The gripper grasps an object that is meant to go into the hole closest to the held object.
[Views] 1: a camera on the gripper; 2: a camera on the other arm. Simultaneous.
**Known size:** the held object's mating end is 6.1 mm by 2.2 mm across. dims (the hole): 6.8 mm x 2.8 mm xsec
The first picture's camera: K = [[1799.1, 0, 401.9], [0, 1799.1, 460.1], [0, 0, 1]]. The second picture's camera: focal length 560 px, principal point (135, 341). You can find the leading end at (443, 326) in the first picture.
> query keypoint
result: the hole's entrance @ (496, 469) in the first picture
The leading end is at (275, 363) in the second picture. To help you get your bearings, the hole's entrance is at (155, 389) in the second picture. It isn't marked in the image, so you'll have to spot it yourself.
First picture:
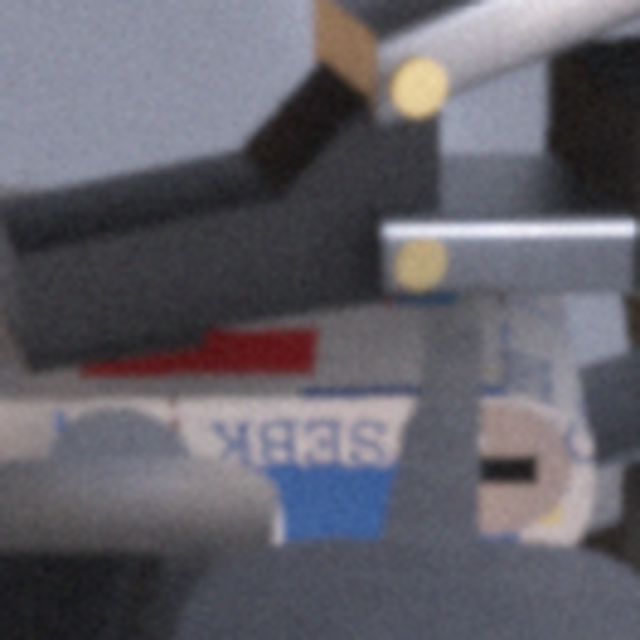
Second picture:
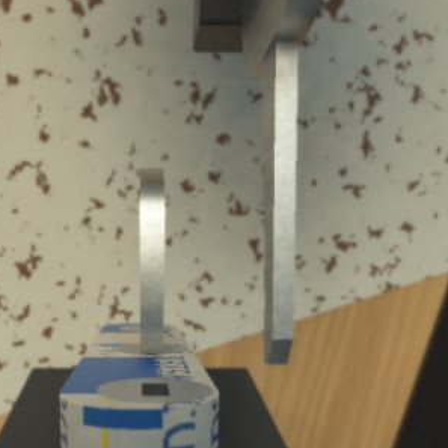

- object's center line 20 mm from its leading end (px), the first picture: (434, 452)
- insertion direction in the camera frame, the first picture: [0.00, -0.48, 0.88]
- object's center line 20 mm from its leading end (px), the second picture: (277, 182)
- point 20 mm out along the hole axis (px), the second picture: (155, 195)
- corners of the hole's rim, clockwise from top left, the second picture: (141, 383), (167, 383), (170, 396), (141, 396)
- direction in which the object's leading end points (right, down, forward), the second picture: [0.01, 1.00, 0.09]
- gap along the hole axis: 2 mm
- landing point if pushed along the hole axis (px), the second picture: (275, 381)
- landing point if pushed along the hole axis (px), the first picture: (442, 315)
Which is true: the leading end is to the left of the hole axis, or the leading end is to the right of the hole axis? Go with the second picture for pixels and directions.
right
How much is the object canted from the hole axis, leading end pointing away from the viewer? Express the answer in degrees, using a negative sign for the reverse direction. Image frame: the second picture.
-2
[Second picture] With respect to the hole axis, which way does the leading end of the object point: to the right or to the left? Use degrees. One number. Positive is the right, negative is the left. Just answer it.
1
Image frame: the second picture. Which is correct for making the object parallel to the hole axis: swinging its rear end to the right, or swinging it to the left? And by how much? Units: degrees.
1 deg right
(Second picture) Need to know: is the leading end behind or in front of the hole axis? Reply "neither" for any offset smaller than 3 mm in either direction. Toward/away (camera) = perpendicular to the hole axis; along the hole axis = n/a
behind
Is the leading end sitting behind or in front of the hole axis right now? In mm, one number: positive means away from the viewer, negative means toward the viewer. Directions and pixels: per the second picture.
6
